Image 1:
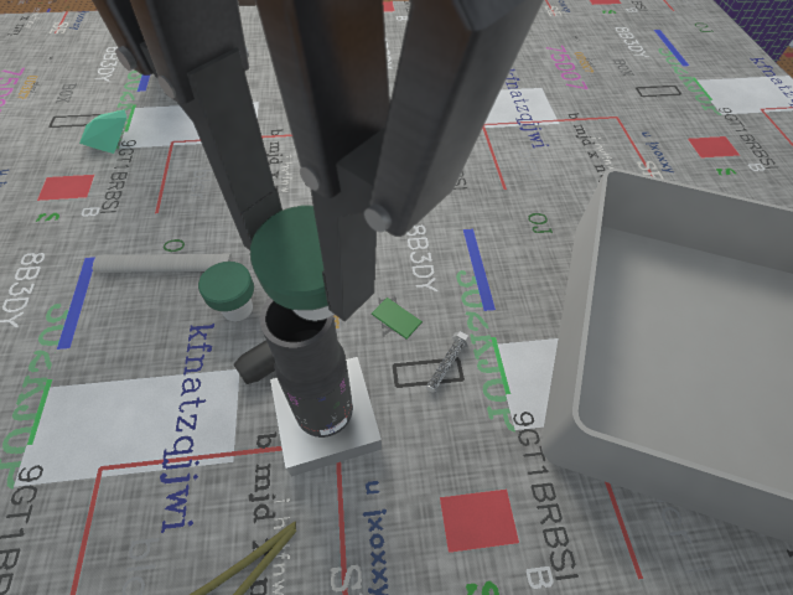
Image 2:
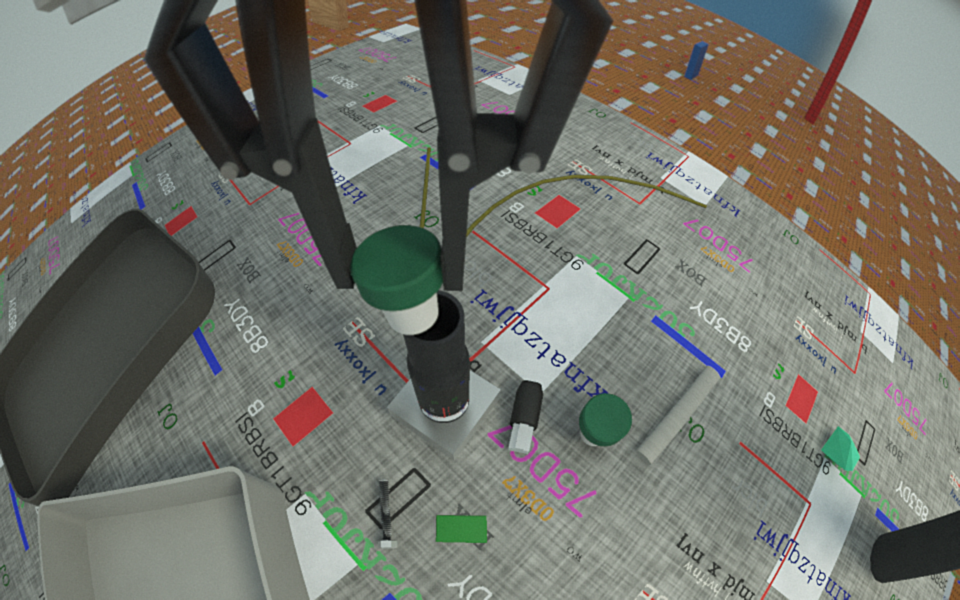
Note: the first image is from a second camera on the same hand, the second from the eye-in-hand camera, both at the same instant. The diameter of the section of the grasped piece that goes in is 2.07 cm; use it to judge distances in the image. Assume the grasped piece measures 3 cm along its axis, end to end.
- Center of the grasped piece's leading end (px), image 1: (316, 294)
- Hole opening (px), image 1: (296, 315)
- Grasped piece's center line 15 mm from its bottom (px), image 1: (310, 272)
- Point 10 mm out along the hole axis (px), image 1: (292, 299)
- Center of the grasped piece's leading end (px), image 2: (412, 313)
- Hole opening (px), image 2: (432, 316)
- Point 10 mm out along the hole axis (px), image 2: (430, 302)
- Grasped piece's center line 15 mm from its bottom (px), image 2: (404, 285)
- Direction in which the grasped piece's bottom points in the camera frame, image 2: [0.07, 0.64, 0.77]
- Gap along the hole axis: 11.4 mm
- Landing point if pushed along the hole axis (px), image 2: (416, 329)
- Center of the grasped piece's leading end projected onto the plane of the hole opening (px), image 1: (320, 312)

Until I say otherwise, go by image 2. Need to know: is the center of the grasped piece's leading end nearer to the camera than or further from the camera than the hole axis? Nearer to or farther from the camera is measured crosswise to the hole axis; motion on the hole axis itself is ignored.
Nearer

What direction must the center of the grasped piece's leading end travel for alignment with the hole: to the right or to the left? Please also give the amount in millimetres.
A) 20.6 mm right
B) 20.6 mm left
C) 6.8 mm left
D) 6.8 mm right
D

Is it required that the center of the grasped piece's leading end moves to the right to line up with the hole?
Yes

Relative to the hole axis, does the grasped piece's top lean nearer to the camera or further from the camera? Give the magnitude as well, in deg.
7 deg further

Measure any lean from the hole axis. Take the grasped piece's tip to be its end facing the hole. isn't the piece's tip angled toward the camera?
yes

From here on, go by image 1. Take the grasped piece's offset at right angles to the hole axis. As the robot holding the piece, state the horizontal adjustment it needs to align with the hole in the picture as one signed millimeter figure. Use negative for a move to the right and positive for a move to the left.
+8.1 mm

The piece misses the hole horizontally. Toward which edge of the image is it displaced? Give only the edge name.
right
